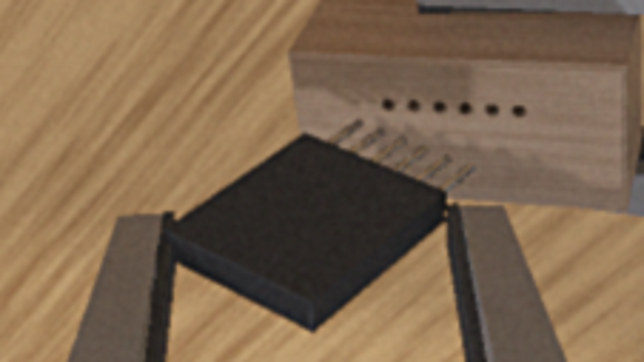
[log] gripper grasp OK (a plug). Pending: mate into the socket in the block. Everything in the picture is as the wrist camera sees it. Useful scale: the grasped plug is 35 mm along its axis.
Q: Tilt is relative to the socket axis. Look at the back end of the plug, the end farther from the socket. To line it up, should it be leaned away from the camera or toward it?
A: Toward it
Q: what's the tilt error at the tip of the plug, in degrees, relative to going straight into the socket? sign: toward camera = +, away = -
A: +7°
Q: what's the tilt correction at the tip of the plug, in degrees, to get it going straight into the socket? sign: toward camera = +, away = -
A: -7°
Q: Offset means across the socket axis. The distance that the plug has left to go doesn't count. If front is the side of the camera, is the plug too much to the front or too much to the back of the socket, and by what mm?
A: Too much to the back, 3.3 mm.
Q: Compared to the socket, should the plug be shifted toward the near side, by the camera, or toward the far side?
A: Toward the near side, 3.3 mm.
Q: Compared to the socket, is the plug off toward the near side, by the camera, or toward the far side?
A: Toward the far side, 3.3 mm.
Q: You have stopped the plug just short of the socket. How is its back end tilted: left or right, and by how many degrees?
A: Left, 21°
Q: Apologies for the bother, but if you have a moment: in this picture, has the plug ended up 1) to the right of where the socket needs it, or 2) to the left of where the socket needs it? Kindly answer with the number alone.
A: 2
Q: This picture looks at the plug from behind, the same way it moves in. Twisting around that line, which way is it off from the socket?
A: Clockwise.
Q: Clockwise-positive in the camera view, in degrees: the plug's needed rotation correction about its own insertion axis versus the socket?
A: -6°
